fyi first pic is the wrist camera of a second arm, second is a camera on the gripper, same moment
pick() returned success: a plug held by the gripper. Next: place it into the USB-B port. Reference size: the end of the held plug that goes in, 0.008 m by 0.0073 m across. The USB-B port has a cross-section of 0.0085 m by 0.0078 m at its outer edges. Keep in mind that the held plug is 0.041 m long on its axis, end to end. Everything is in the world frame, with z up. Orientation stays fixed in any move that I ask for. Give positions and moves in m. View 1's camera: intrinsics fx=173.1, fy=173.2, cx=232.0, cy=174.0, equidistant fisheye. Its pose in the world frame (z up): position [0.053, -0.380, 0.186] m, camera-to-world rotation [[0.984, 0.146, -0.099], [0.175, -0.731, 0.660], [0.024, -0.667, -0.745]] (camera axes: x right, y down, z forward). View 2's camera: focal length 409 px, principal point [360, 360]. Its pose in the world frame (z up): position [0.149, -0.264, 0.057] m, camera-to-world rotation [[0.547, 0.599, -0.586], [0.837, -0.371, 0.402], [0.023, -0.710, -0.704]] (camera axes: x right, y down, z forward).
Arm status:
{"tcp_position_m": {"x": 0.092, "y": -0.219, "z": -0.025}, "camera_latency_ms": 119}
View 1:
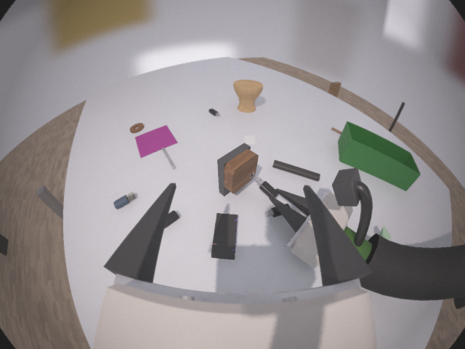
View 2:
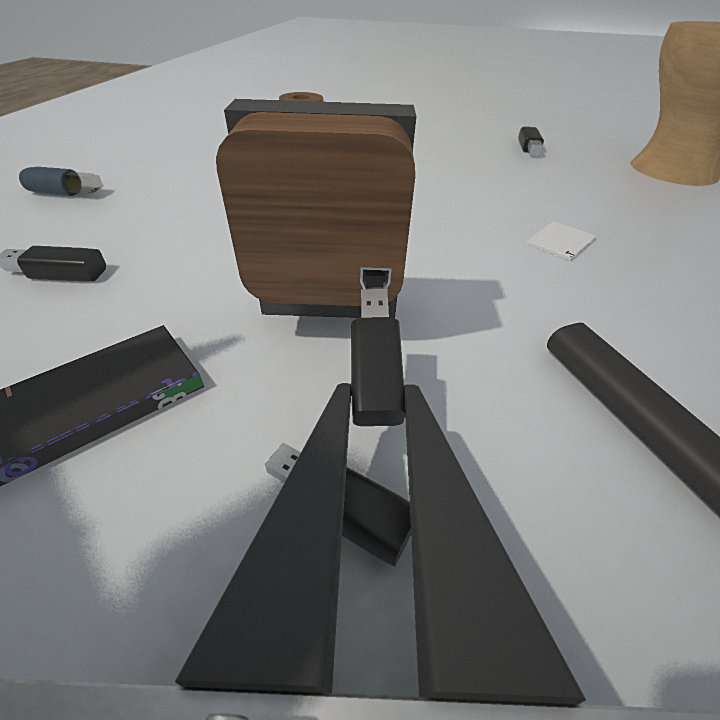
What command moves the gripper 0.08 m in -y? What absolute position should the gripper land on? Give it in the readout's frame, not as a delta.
{"x": 0.092, "y": -0.299, "z": -0.025}
